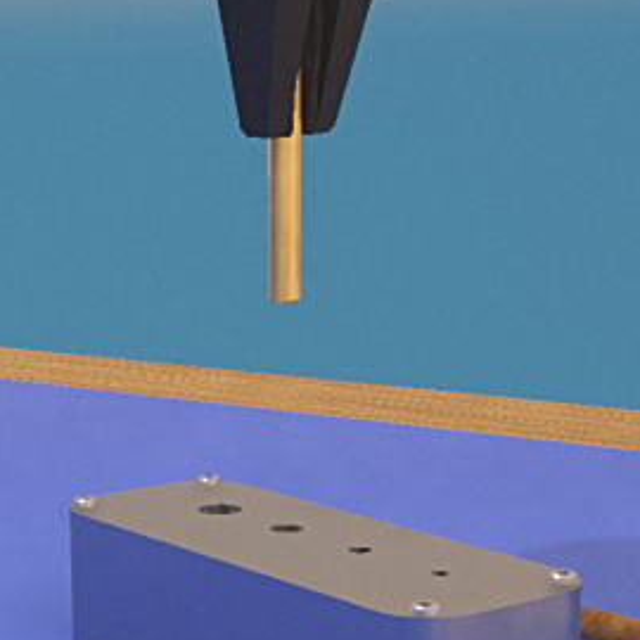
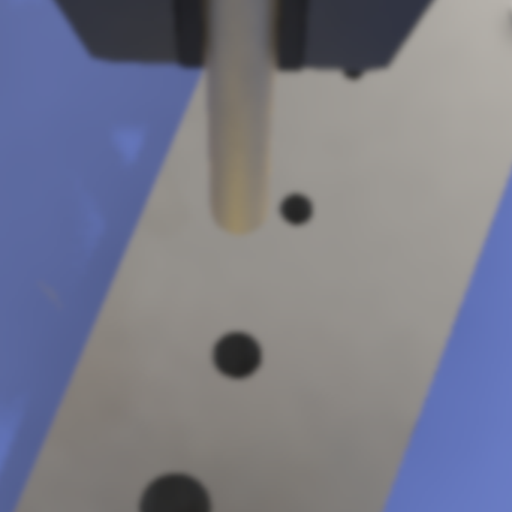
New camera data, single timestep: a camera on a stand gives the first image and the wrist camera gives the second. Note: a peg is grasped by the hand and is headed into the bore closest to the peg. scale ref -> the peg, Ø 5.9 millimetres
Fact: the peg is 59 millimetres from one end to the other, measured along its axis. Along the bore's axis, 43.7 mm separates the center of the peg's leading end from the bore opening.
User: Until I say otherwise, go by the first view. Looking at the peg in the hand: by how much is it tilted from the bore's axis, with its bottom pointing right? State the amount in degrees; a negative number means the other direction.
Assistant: 0

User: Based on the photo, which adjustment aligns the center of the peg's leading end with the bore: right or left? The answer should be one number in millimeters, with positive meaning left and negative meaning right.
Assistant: 0
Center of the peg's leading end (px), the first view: (284, 302)
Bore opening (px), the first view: (286, 528)
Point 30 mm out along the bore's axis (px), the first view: (286, 374)
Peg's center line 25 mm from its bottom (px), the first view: (284, 167)
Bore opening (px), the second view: (237, 355)
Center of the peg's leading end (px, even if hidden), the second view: (239, 210)
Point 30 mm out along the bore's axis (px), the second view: (237, 262)
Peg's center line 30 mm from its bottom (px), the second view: (240, 57)
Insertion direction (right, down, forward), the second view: [-0.08, 0.19, 0.98]
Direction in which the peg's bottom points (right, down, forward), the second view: [-0.08, 0.19, 0.98]
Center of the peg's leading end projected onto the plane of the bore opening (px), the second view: (238, 356)
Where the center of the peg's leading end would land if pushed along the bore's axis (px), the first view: (285, 528)
